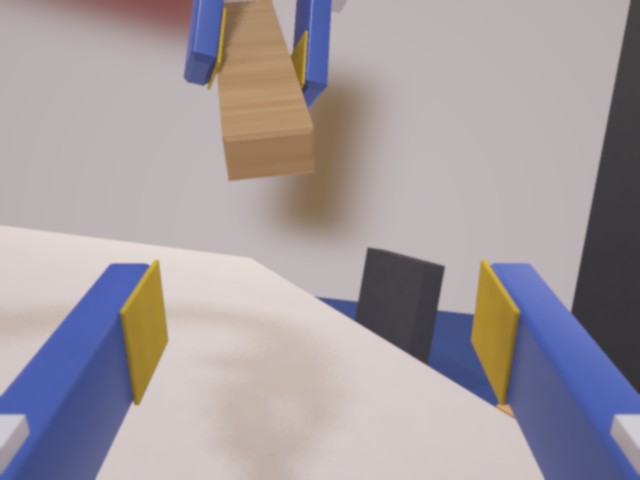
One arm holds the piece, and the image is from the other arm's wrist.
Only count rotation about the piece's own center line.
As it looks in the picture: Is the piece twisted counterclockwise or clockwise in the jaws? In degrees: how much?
counterclockwise, 20°
